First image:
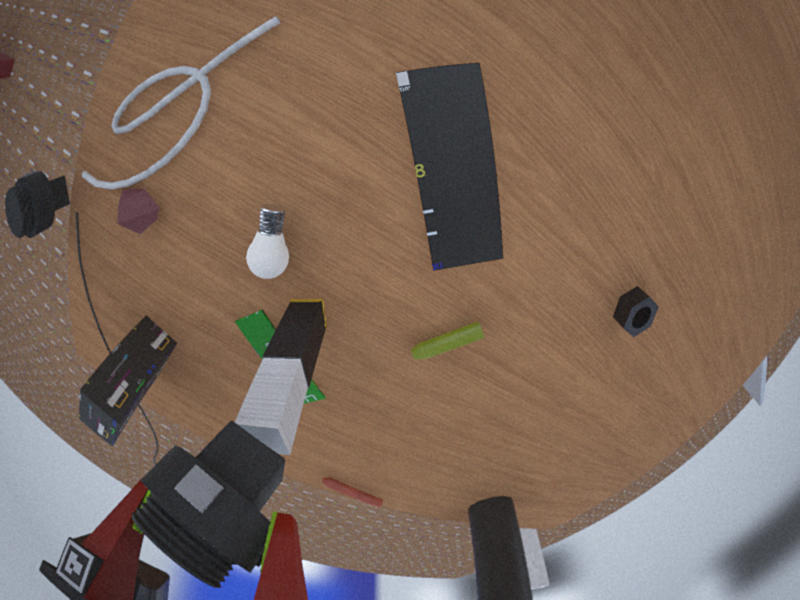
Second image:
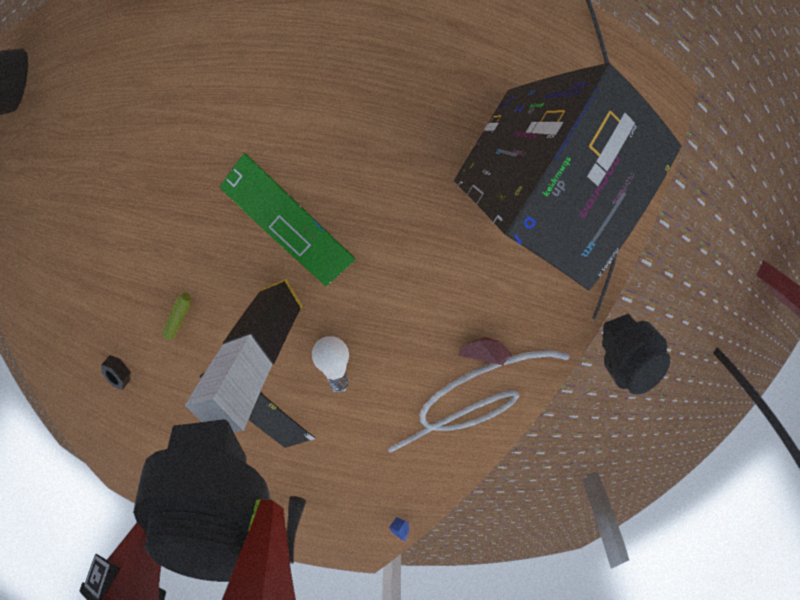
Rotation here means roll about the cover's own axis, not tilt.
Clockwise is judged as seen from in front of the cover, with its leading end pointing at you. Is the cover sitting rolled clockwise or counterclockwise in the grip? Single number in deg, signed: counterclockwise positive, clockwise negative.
21
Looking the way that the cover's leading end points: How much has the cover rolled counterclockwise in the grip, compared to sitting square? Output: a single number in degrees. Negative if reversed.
-21
